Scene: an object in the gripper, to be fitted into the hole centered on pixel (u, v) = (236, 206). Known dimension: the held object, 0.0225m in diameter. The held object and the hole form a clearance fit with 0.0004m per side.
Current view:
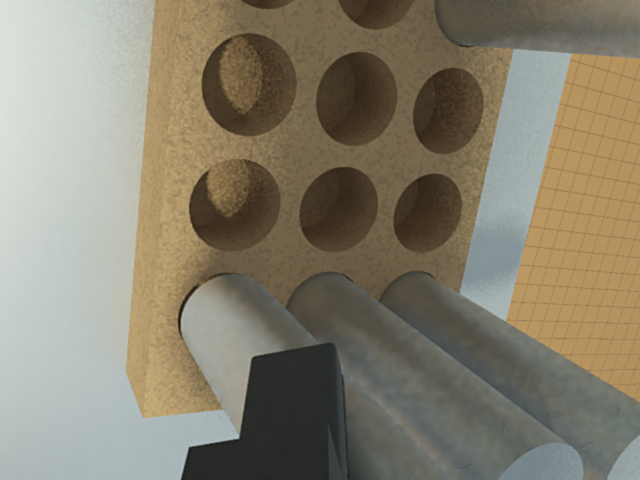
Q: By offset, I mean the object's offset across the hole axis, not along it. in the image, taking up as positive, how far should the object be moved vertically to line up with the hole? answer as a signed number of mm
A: +24 mm

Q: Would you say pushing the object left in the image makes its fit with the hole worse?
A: Yes

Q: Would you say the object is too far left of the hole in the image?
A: Yes
